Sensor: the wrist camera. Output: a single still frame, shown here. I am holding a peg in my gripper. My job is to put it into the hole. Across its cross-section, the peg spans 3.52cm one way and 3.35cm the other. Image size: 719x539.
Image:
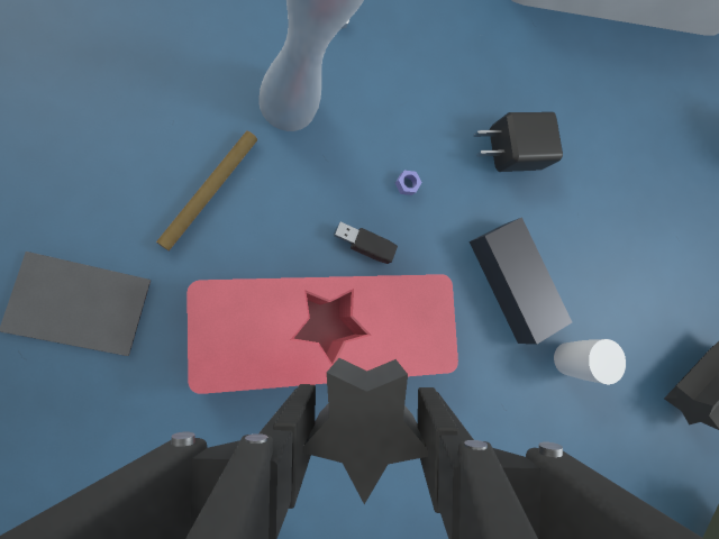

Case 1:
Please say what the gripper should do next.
Tilt the peg's tail end 17 deg right, pivoting on its tip. Roll it 4 deg counterclockwise, as seen from its tail end. Shift the peg 0.6 mm left and 29.2 mm up in the image. Then slide it straight in.
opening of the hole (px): (331, 324)
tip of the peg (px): (366, 398)
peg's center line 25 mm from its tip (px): (366, 409)

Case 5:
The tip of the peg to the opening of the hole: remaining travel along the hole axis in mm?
Unclear from nearly end-on: probably 50 to 76 mm. A look from the side would settle it.
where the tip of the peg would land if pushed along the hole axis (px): (331, 383)
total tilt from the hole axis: 17 deg
